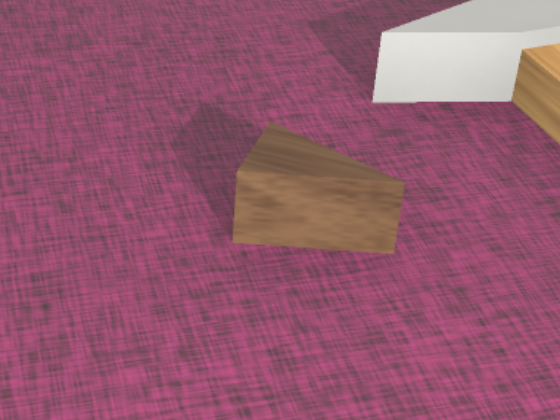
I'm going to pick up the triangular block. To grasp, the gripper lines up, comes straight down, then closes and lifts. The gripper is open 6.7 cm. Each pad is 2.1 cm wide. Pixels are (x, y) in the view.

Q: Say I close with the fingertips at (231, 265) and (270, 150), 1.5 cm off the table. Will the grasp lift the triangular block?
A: Yes
